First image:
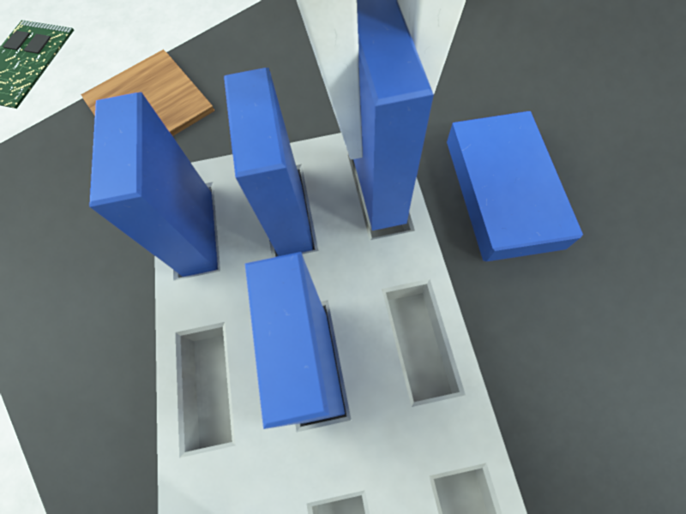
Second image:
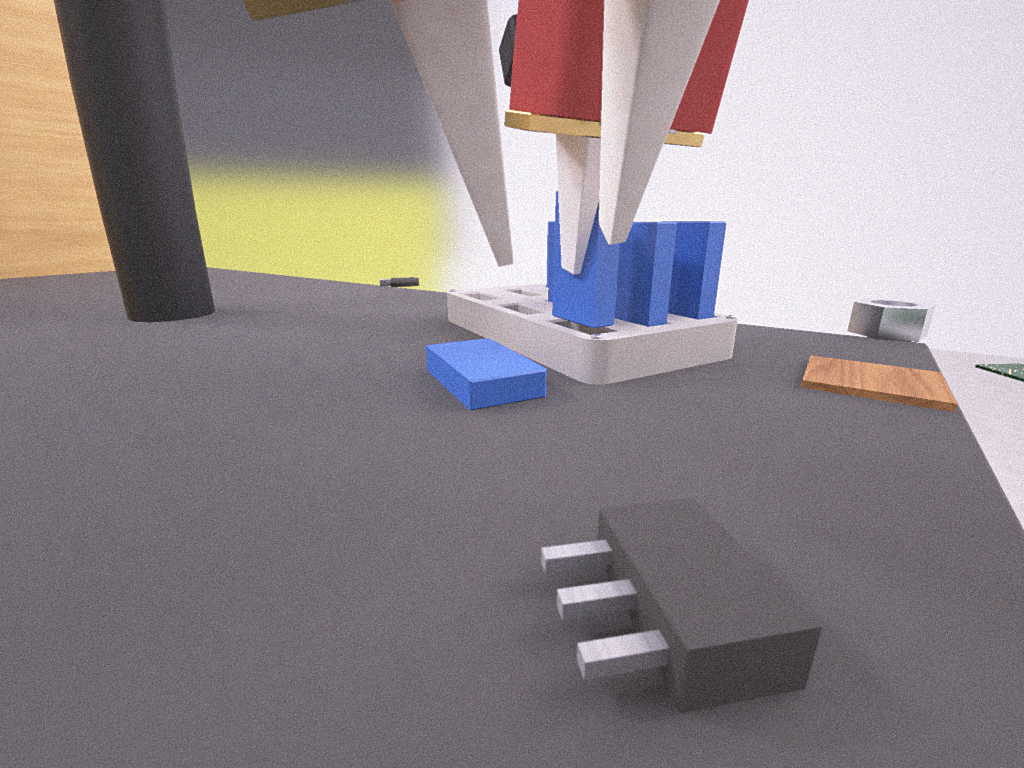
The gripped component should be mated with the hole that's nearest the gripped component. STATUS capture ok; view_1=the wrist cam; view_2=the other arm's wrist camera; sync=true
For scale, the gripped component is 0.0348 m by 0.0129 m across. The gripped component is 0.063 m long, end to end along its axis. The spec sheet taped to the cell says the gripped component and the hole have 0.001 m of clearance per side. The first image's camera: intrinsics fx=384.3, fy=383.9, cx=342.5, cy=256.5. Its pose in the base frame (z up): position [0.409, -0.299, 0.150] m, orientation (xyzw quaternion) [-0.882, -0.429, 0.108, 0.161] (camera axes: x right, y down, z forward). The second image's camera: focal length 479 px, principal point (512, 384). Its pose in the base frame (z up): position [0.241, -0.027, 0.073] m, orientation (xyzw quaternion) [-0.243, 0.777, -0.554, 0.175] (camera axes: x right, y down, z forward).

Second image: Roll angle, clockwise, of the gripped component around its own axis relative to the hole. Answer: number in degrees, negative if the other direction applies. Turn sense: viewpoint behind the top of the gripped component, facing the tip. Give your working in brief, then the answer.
Across its tip, its midline runs from (572, 322) to (590, 320)
Matched to the hole, that would run from (572, 322) to (590, 320)
So it's rolled about 0°
Answer: 0
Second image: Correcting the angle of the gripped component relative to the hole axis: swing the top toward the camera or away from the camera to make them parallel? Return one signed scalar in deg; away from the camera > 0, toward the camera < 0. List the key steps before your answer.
If it were straight, the gripped component would be seen about 79° from end-on
It's seen about 79° from end-on
Its top leans 79 - 79 = 0°
Answer: 0
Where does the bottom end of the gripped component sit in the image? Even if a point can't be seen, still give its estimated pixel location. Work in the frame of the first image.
(378, 188)
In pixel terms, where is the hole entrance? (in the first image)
(379, 191)
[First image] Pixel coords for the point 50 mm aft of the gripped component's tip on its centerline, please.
(383, 84)
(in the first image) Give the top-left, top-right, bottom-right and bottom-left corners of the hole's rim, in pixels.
(351, 156), (387, 149), (411, 228), (371, 236)
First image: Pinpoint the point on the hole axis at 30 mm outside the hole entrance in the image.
(383, 140)
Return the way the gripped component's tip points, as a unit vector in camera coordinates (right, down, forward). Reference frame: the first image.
[0.06, 0.38, 0.93]
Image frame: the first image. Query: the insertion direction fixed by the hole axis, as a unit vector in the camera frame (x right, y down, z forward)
[0.05, 0.38, 0.92]
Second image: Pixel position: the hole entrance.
(580, 325)
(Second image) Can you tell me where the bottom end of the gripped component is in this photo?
(581, 321)
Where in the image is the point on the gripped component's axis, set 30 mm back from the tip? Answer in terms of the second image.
(584, 260)
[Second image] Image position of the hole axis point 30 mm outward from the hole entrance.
(582, 265)
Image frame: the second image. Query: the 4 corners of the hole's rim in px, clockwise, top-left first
(548, 320), (570, 318), (615, 330), (591, 334)
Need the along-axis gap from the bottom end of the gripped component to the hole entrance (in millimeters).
2.3 mm
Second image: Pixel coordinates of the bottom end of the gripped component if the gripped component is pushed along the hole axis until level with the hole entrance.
(581, 325)
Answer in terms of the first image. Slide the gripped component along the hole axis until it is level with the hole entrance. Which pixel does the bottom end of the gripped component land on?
(377, 191)
